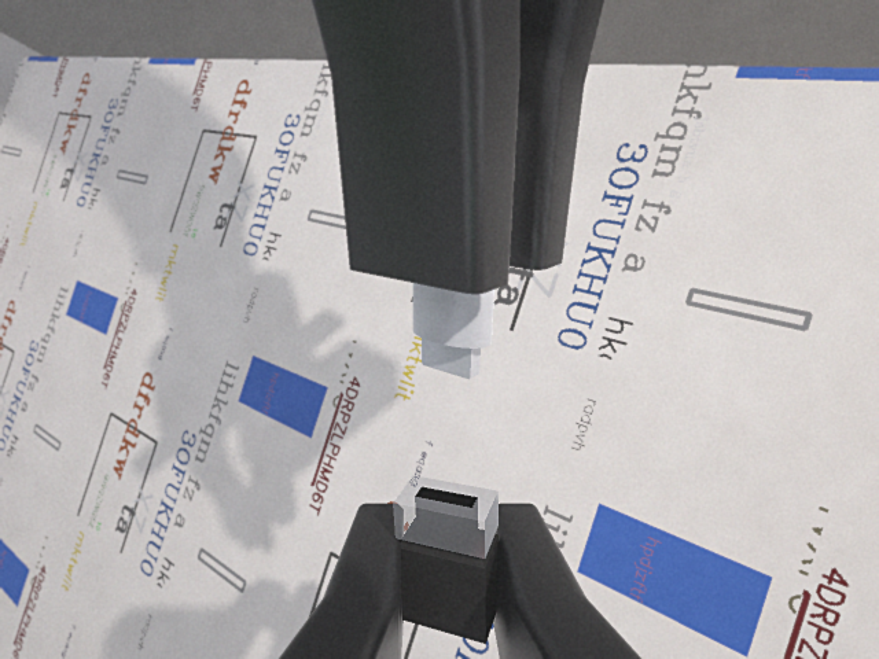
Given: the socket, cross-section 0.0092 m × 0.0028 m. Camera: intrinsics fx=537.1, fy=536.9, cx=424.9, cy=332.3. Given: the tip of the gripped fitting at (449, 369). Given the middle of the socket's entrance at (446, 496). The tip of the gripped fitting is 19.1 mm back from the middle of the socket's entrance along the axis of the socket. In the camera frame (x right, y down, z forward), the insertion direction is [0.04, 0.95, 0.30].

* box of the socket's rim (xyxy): [414, 486, 477, 508]
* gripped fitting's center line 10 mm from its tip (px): (451, 305)
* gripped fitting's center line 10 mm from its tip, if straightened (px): (447, 305)
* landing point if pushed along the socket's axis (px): (453, 480)

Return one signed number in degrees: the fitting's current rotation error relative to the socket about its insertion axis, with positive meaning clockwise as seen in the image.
16

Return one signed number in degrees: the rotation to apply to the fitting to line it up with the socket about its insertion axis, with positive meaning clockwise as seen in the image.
-16

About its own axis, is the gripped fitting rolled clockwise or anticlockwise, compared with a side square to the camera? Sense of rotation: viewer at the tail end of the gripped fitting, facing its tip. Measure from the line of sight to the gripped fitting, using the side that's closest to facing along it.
clockwise

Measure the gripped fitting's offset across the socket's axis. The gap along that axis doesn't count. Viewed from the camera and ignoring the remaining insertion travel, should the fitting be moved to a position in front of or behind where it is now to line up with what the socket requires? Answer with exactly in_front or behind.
in_front

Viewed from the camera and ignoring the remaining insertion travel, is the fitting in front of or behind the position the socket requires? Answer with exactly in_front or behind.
behind

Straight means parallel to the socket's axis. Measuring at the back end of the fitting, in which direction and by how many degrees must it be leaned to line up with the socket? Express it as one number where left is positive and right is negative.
+3°

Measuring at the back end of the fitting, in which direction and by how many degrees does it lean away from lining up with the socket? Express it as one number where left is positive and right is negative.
-3°
